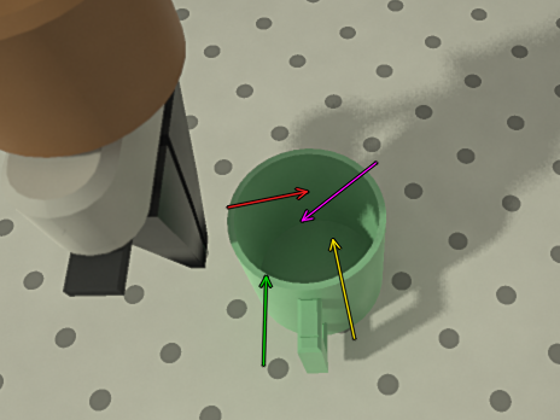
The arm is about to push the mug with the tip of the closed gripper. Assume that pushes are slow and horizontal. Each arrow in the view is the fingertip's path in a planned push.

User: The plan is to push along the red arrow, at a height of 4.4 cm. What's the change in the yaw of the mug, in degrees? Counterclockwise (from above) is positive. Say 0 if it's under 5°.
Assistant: -36
